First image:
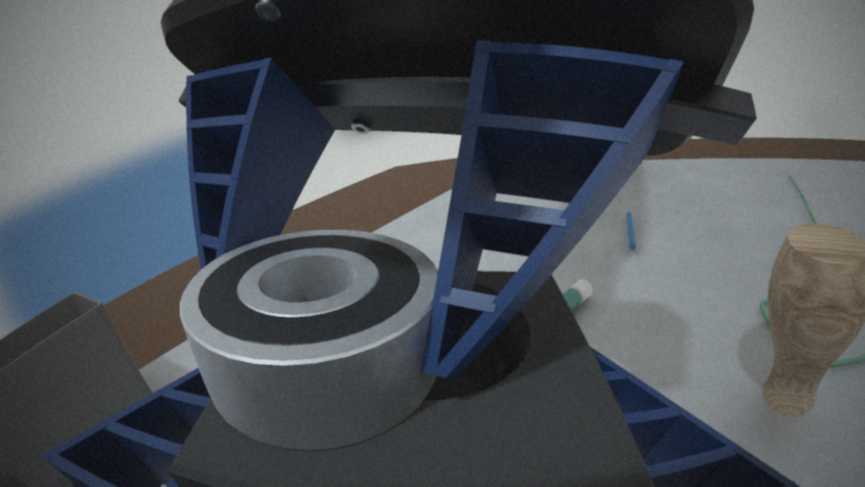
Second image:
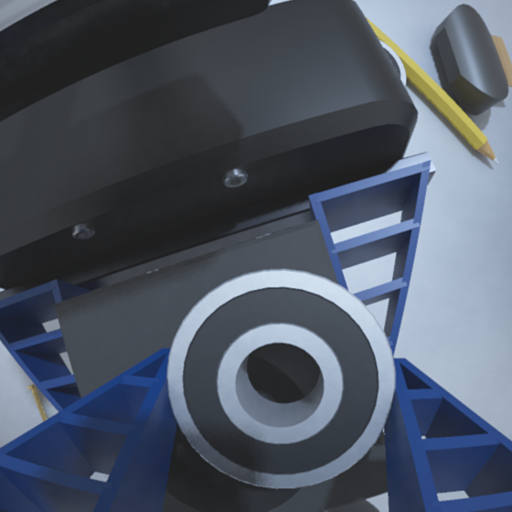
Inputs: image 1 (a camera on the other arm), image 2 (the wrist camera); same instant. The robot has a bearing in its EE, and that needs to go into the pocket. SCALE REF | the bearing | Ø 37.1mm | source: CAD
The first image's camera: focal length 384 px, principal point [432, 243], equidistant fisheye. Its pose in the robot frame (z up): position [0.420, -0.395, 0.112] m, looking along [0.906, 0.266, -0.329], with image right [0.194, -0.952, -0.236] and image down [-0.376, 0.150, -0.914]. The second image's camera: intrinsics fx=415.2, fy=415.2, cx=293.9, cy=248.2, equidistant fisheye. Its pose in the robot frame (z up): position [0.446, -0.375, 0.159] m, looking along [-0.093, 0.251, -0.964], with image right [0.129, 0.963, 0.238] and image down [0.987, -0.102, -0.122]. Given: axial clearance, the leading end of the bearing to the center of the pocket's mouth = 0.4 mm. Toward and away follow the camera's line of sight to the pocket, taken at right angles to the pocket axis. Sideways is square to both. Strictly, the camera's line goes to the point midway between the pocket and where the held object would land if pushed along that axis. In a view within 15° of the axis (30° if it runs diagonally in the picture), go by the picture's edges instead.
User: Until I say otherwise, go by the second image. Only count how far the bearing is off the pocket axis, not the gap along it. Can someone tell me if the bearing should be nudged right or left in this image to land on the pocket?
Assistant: It should be nudged left.
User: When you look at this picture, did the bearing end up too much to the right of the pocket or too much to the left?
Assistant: right
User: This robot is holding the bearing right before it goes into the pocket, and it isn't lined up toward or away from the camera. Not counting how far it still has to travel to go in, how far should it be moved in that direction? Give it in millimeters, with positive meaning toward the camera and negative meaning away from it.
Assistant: -19 mm
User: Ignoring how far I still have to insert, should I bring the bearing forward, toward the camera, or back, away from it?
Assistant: I should bring it back.
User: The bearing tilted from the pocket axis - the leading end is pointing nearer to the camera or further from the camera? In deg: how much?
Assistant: 0.0°
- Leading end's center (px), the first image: [320, 355]
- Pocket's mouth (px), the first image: [424, 323]
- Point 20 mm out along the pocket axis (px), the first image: [425, 215]
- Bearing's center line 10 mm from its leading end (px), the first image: [310, 302]
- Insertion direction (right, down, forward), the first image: [-0.02, 0.92, 0.39]
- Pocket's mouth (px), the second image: [223, 439]
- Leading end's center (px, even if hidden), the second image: [283, 368]
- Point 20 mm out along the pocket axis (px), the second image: [201, 482]
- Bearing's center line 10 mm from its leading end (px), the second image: [280, 380]
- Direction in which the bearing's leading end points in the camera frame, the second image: [0.02, 0.09, 1.00]
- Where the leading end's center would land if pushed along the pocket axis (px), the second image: [283, 368]
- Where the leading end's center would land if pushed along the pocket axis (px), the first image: [320, 357]
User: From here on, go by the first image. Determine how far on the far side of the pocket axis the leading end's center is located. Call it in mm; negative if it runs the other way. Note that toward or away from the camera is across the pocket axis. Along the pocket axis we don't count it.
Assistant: -8
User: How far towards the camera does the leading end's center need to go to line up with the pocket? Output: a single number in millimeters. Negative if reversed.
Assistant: -8
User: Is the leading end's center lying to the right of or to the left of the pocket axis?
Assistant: Left
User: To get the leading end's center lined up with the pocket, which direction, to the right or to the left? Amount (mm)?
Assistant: Right, 18 mm
